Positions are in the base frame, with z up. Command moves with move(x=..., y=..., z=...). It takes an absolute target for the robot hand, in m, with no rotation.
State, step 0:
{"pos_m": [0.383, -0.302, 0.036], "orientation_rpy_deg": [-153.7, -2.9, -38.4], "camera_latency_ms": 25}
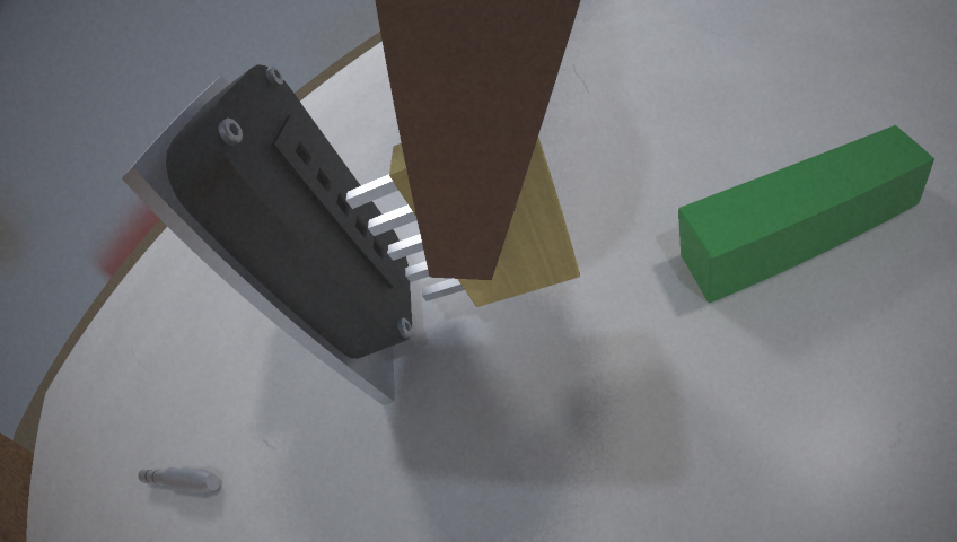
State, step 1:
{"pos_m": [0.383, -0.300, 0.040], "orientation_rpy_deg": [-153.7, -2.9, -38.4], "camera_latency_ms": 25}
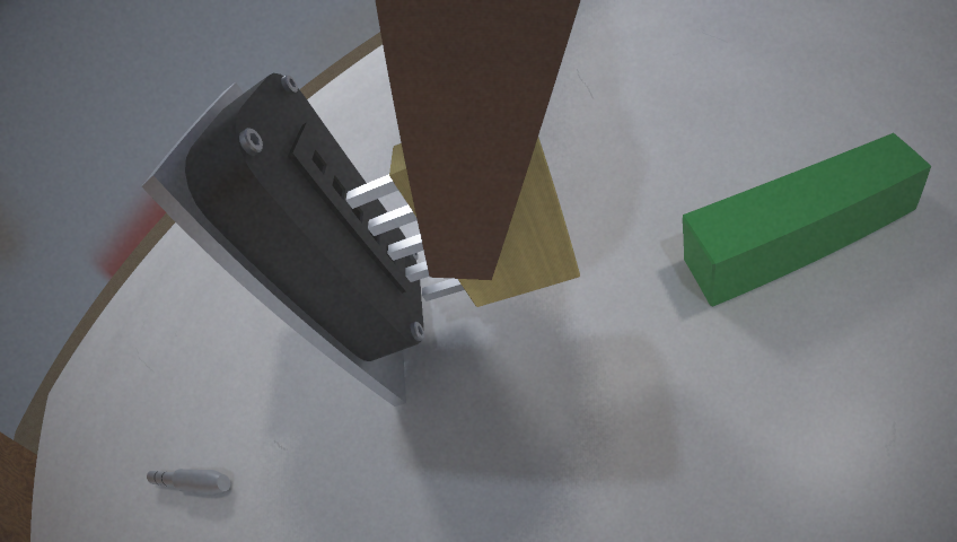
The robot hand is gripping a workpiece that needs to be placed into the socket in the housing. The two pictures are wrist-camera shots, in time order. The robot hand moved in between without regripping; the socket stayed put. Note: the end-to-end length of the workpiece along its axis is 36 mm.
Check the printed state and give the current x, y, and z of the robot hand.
[0.383, -0.300, 0.040]
